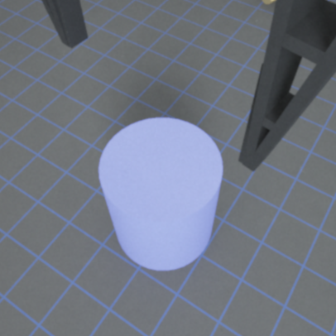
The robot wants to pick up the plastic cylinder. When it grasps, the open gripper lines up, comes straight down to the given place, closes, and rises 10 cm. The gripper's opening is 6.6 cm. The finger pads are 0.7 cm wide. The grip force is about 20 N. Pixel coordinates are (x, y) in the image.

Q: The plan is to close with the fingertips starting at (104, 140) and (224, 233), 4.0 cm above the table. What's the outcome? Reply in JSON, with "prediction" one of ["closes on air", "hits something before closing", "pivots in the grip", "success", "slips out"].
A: {"prediction": "success"}
